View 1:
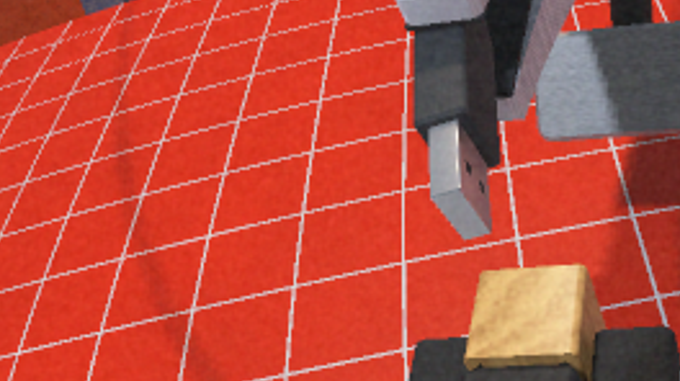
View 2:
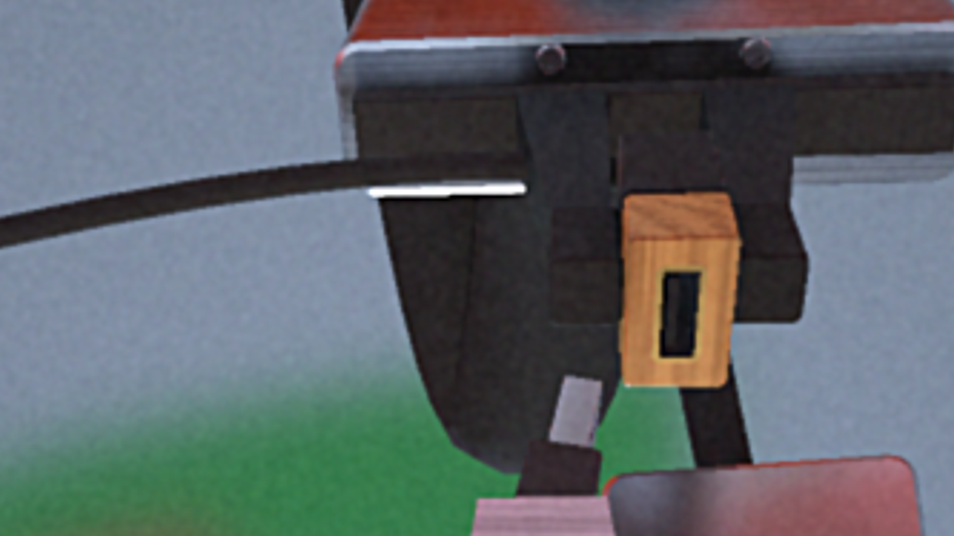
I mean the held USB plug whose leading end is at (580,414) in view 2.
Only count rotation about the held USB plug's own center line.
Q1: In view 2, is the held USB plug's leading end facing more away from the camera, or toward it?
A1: Away
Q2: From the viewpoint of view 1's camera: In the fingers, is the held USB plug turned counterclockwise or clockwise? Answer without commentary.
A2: Counterclockwise
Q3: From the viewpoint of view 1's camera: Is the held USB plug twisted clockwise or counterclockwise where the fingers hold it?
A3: Counterclockwise
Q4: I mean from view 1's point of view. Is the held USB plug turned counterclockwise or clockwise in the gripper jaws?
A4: Counterclockwise
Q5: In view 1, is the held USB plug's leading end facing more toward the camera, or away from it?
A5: Toward
